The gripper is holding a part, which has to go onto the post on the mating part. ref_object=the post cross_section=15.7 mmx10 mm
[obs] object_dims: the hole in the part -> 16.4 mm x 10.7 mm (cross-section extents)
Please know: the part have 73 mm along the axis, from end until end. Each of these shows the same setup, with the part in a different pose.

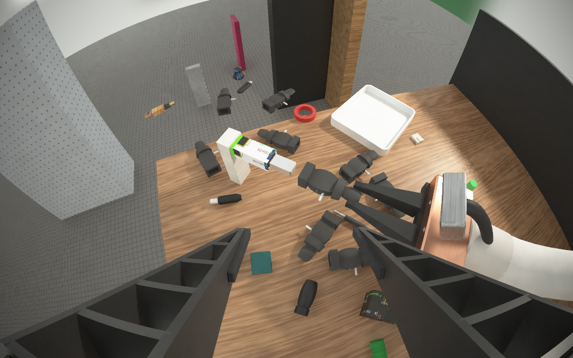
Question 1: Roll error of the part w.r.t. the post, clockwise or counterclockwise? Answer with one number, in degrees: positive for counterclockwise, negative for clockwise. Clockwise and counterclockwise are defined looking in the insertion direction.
0

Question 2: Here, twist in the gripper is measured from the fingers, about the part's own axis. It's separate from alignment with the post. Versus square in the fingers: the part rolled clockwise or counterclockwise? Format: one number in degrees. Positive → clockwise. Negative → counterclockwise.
0
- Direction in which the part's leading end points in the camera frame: [-0.88, -0.39, 0.27]

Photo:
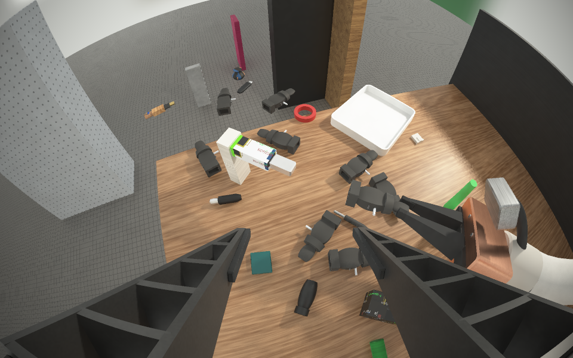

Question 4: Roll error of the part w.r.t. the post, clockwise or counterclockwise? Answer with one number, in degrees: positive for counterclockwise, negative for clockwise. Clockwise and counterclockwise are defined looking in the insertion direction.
-17

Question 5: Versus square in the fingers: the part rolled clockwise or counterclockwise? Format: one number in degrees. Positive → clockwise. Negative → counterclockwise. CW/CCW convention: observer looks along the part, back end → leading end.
-6
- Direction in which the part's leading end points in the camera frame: [-0.94, -0.28, 0.20]

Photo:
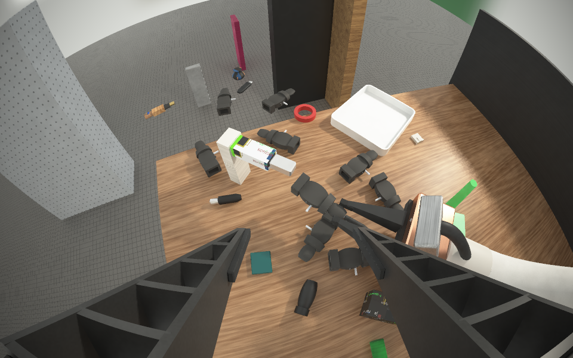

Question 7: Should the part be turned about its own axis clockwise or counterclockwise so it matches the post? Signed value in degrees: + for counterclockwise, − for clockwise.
-7

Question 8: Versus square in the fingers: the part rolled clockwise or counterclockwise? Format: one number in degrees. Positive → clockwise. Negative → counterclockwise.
-7
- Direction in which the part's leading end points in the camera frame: [-0.78, -0.57, 0.24]

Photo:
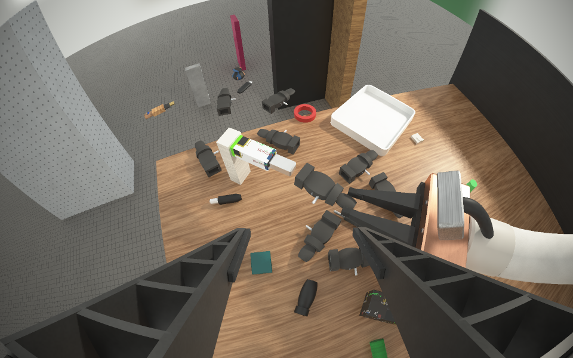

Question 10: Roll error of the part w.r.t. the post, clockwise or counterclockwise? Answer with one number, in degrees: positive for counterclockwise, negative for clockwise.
0

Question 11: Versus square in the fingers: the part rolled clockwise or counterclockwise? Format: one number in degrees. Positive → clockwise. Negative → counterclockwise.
-1
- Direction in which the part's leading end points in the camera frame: [-0.82, -0.51, 0.27]
